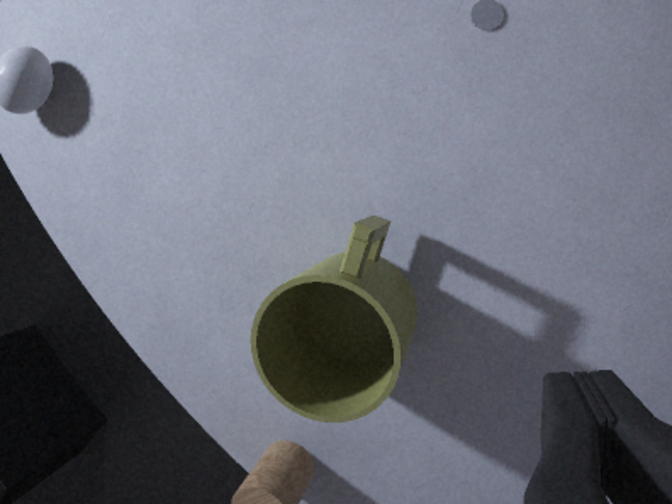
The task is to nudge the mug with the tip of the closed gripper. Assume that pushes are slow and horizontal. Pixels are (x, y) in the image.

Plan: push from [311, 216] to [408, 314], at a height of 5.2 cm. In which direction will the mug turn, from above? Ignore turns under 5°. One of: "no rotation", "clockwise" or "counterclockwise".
clockwise
